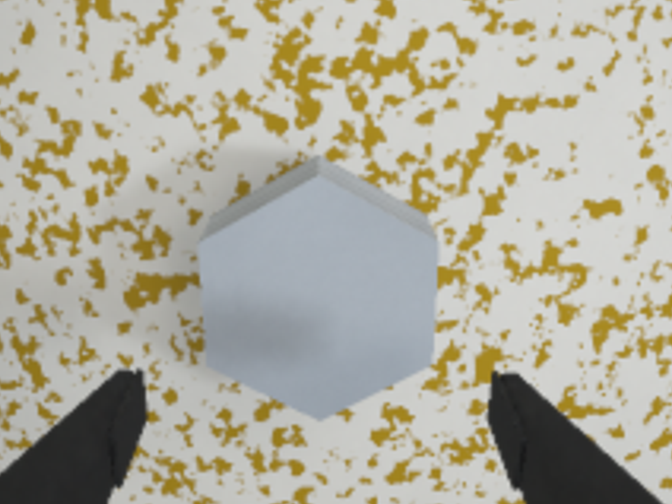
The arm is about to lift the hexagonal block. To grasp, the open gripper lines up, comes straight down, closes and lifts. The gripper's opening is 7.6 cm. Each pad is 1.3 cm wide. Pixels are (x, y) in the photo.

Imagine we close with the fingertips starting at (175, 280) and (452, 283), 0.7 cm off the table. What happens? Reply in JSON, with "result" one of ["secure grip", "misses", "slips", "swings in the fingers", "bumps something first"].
{"result": "secure grip"}
